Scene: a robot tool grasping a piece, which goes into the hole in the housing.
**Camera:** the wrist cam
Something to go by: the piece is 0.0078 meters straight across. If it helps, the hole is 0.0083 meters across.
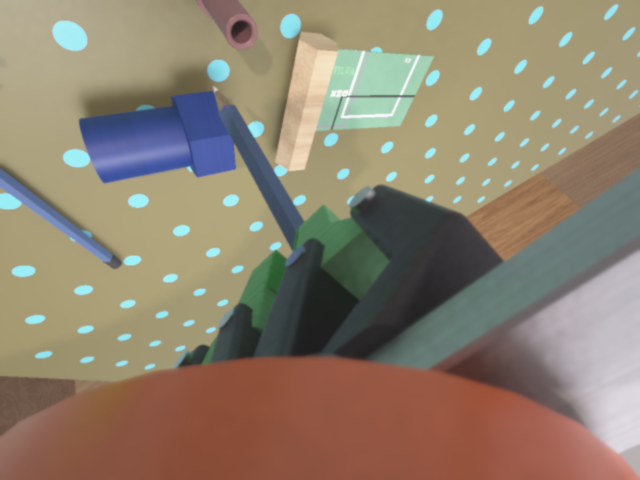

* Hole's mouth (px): (242, 33)
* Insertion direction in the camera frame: [-0.44, -0.75, 0.49]
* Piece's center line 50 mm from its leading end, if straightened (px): (259, 171)
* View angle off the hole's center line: 28°
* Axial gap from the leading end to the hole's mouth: 9.4 mm
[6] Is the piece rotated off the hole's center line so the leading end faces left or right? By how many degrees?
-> Left, 1°
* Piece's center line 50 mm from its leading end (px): (261, 170)
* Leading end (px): (214, 87)
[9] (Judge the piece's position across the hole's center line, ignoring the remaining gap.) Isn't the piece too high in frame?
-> No
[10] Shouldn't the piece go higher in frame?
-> Yes
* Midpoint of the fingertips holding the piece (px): (315, 265)
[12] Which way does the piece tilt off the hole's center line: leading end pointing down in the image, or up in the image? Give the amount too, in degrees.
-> 0°
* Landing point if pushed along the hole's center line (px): (207, 74)
